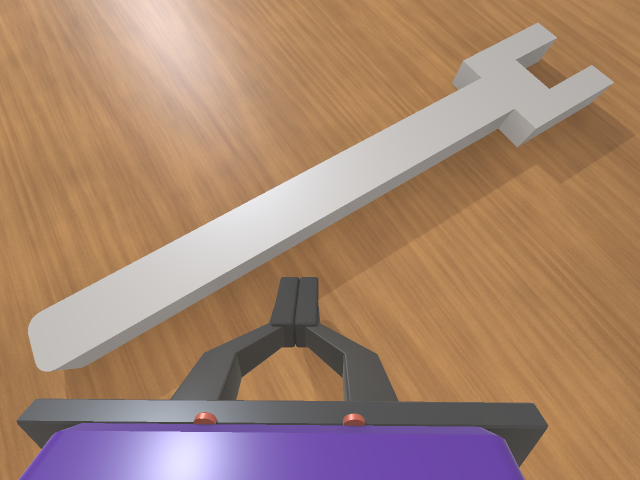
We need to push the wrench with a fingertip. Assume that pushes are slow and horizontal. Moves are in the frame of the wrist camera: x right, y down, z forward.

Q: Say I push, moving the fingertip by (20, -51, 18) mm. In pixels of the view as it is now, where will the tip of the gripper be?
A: (344, 178)

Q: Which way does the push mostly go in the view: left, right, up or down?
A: up

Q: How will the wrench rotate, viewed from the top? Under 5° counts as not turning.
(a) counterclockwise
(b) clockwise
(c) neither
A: b

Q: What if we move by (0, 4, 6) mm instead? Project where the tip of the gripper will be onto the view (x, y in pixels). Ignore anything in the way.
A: (301, 293)

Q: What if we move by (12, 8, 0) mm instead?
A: (326, 306)

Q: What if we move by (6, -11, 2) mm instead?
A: (315, 262)

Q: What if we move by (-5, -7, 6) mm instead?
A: (290, 270)
